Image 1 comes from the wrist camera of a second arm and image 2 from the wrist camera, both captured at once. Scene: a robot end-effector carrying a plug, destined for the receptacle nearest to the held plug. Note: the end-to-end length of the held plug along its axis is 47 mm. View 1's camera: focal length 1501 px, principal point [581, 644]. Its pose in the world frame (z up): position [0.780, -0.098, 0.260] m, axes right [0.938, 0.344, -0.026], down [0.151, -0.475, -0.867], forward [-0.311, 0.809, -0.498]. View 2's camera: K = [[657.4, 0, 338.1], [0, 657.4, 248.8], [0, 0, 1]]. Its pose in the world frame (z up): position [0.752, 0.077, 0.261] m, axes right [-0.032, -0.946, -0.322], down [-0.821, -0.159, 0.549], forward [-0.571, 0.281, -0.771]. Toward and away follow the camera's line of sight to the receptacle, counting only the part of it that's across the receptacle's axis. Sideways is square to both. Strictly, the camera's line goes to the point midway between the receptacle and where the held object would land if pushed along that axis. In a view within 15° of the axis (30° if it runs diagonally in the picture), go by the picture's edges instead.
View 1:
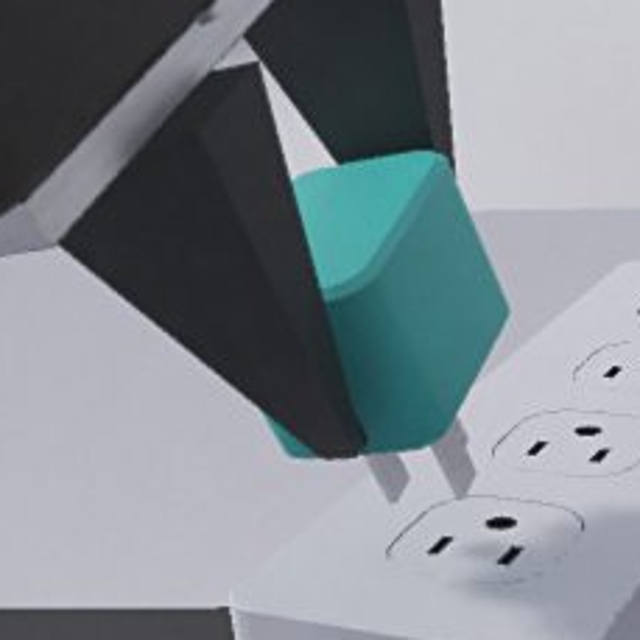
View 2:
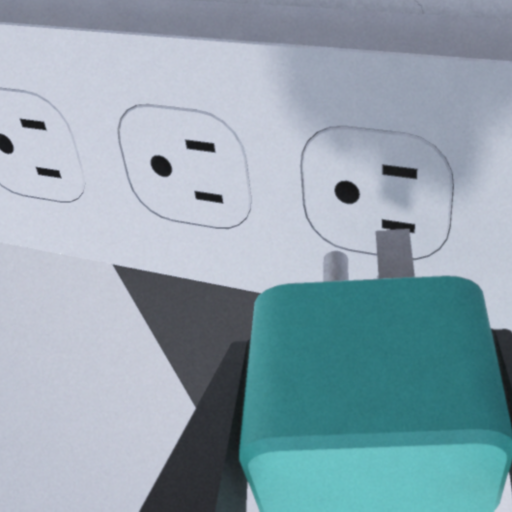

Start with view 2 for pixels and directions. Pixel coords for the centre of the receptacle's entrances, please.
[374, 196]
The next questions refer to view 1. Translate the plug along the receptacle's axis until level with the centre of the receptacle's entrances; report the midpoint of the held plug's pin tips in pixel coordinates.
[450, 537]
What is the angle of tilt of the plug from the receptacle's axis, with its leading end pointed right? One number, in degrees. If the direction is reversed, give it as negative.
19
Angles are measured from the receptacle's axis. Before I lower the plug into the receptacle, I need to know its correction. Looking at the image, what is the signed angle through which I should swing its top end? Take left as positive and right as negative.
-19°
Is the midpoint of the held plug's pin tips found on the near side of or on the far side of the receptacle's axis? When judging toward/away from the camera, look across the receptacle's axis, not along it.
far side
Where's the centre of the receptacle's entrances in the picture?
[487, 537]
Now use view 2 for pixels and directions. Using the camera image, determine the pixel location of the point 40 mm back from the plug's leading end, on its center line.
[375, 448]
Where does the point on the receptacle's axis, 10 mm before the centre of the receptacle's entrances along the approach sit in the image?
[359, 221]
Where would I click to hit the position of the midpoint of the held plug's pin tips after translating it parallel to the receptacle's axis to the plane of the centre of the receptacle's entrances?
[383, 222]
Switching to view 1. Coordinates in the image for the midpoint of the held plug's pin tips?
[445, 469]
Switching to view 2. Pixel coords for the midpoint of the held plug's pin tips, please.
[365, 255]
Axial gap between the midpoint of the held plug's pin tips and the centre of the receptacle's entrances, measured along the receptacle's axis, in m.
0.0125 m
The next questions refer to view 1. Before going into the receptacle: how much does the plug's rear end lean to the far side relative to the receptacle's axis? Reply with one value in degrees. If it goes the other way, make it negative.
-12
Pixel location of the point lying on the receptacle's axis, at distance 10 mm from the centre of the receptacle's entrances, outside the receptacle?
[483, 483]
